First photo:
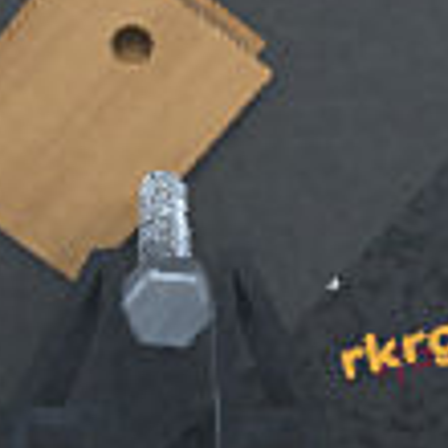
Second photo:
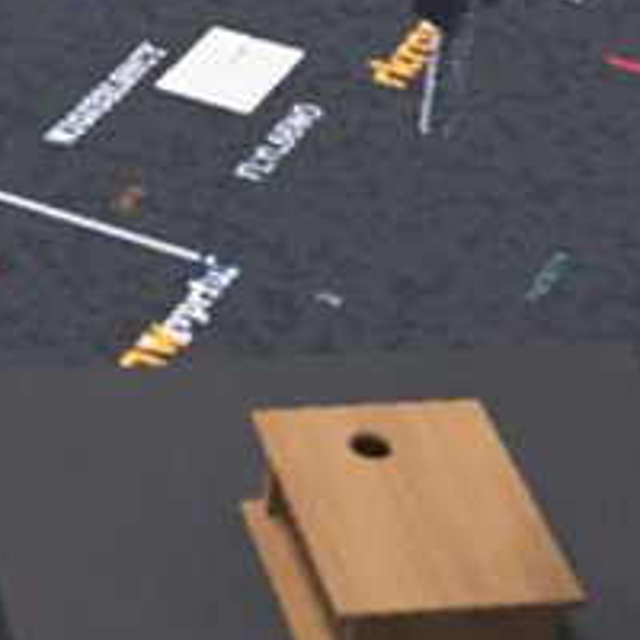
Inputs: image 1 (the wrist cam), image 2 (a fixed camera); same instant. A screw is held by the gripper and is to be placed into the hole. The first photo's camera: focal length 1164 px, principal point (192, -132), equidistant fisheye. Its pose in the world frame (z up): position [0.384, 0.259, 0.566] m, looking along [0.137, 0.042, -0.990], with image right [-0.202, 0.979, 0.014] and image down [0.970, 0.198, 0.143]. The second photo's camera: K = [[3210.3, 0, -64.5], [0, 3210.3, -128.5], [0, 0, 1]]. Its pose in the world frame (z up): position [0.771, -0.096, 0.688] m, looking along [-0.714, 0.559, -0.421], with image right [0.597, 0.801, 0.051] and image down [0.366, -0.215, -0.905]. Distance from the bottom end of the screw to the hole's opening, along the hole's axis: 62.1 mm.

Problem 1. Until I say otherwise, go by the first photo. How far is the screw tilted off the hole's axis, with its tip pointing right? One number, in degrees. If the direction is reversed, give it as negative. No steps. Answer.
-2
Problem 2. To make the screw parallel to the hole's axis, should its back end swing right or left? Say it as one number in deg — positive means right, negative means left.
-2
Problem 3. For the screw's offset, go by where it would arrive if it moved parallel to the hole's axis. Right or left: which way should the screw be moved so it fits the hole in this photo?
left
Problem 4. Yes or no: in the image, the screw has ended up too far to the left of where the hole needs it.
No
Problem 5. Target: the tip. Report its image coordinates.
(162, 189)
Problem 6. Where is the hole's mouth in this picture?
(132, 46)
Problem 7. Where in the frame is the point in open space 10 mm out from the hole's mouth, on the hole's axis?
(130, 63)
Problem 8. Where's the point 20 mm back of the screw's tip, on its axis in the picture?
(165, 256)
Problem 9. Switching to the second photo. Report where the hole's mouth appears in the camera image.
(371, 444)
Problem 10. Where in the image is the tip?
(437, 130)
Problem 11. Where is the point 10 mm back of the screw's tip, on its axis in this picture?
(445, 78)
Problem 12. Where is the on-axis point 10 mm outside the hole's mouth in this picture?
(377, 397)
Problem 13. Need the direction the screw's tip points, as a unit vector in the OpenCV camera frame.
[-0.07, 0.91, 0.40]
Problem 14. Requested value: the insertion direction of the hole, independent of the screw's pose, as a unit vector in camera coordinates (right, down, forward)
[-0.05, 0.91, 0.42]
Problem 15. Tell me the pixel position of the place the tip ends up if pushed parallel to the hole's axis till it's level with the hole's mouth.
(397, 433)
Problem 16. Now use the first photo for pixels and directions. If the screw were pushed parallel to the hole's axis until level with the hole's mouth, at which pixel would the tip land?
(166, 52)
